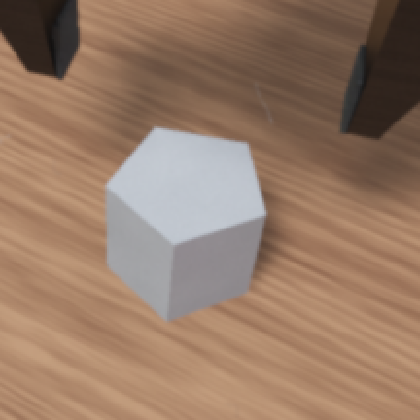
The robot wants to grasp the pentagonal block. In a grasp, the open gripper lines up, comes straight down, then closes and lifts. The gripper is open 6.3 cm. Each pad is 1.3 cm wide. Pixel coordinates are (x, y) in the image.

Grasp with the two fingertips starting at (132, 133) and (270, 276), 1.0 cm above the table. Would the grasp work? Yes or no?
Yes
